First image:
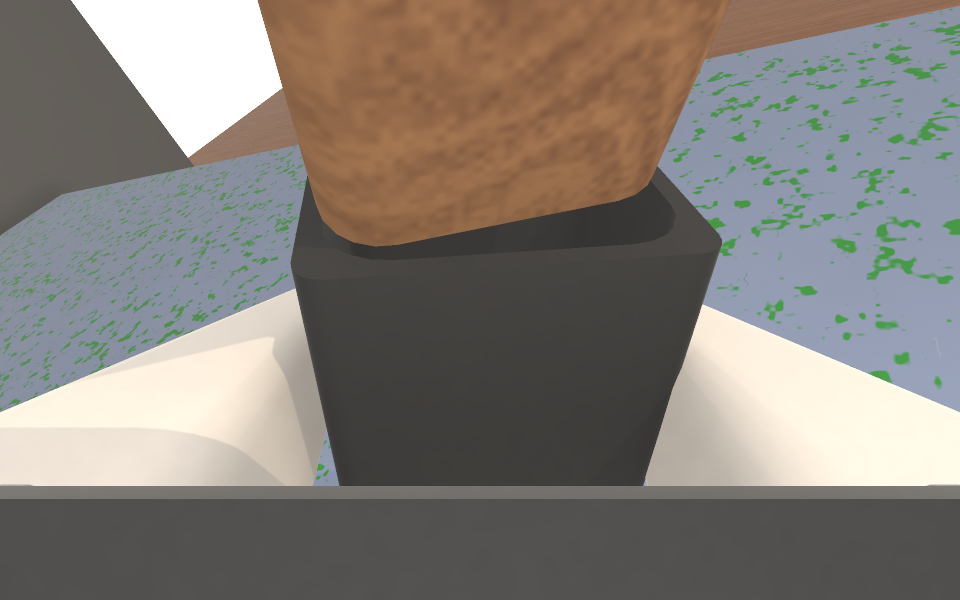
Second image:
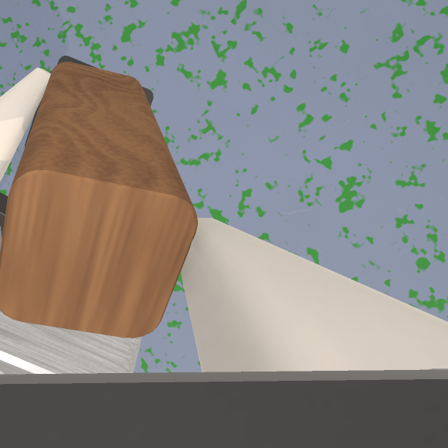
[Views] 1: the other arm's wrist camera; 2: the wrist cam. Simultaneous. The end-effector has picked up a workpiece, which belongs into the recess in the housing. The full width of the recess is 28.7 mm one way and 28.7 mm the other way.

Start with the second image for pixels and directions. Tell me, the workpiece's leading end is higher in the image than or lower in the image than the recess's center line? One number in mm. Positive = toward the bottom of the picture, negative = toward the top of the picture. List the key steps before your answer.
Leading end at (90, 115), recess at (92, 122)
Gap along the axis ≈ 5.6 mm
Pushed straight in, it lands at (87, 116)
Its miss has a component of 6.1 px toward the top of the picture
Scale that way ≈ 3.22 px/mm
Offset = 6.1 / 3.22 = 1.9 mm
Answer: -1.9
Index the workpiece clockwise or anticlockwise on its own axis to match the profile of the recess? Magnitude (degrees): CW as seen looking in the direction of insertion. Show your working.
Across its leading end, its midline runs from (46, 105) to (133, 124)
Matched to the recess, that would run from (48, 99) to (130, 130)
So it's rolled about 9° anticlockwise
Answer: Clockwise, 9°
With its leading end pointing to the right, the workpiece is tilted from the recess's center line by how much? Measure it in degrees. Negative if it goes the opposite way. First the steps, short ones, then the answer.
Leading end at (90, 115)
50 mm back along its center line: (91, 183)
If it were straight, that would be at (127, 100)
The difference has a component of 32.9 px to the left
At about 4.8 px/mm, that's 32.9 / 4.8 = 6.9 mm
Its rear end leans asin(6.9 / 50) = 8° that way, so its leading end points to the right
Answer: 8
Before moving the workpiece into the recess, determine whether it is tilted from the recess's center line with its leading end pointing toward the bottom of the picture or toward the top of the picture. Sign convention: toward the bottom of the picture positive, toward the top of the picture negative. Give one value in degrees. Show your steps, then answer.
Leading end at (90, 115)
50 mm back along its center line: (91, 183)
If it were straight, that would be at (127, 100)
The difference has a component of 83.4 px toward the bottom of the picture
At about 4.97 px/mm, that's 83.4 / 4.97 = 16.8 mm
Its rear end leans asin(16.8 / 50) = 20° that way, so its leading end points toward the top of the picture
Answer: -20
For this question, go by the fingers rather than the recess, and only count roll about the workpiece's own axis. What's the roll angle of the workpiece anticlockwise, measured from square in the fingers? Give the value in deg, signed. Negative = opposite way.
-12
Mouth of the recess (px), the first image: (486, 167)
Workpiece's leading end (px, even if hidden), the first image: (462, 103)
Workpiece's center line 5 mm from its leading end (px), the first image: (464, 53)
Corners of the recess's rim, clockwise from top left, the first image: (335, 116), (589, 108), (700, 239), (316, 265)
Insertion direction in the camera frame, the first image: [-0.02, 0.79, 0.61]
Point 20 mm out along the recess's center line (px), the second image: (103, 119)
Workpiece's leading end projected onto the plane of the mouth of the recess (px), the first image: (462, 162)
